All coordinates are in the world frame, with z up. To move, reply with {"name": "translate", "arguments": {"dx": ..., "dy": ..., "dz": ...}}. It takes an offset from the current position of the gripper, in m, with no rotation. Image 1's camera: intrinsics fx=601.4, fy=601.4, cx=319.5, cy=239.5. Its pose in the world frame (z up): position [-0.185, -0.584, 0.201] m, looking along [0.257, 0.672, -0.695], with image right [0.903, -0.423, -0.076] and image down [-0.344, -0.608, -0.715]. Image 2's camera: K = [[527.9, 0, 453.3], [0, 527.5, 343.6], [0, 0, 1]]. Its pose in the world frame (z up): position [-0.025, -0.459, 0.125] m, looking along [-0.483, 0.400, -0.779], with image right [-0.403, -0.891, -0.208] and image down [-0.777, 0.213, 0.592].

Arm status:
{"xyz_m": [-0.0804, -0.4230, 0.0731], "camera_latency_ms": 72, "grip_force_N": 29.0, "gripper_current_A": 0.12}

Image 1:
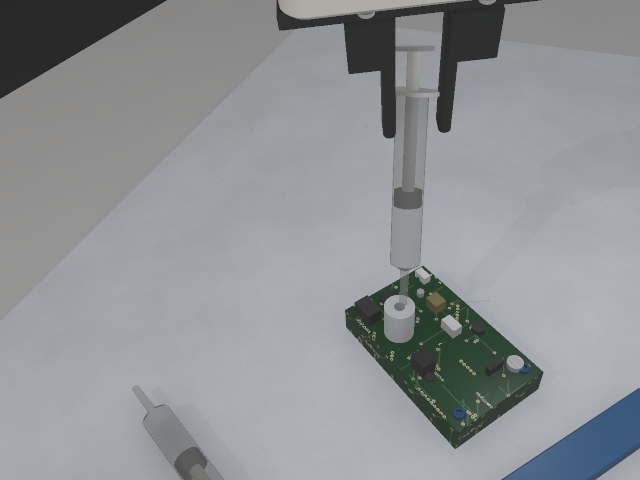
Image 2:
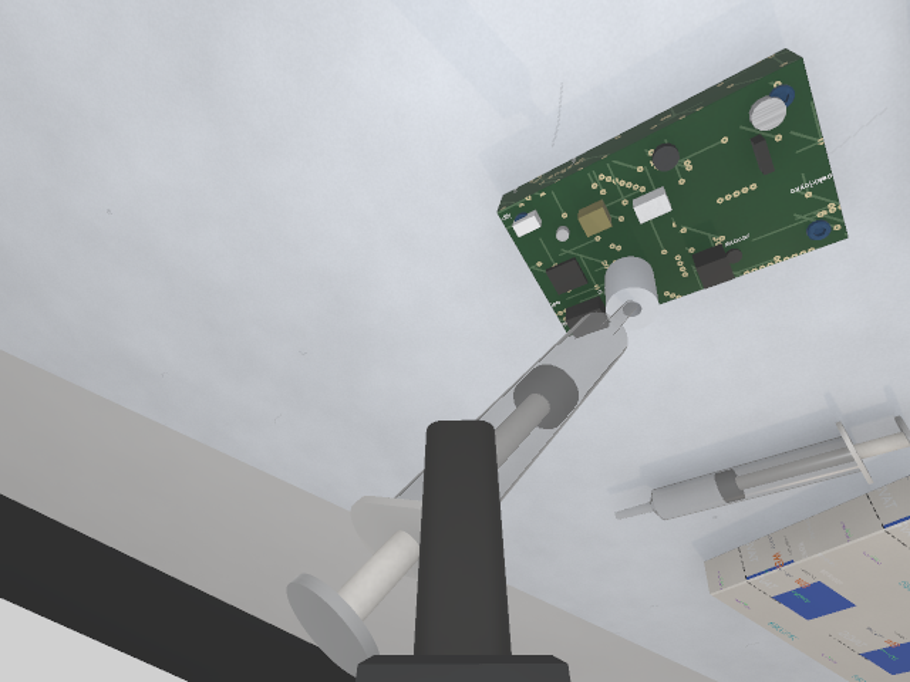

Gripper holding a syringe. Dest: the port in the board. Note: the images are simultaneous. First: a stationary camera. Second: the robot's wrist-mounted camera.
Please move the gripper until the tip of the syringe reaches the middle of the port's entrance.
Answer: {"name": "translate", "arguments": {"dx": -0.0017, "dy": 0.0000, "dz": -0.0008}}
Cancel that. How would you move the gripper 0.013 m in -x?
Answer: {"name": "translate", "arguments": {"dx": -0.0130, "dy": 0.0000, "dz": 0.0000}}
